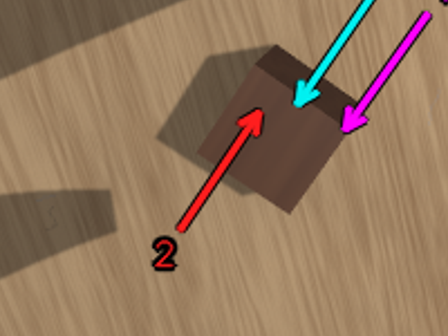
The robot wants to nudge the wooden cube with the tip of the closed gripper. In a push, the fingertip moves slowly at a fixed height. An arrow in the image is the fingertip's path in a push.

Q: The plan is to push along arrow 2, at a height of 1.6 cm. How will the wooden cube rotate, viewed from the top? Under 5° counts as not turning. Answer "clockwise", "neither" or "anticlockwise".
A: clockwise
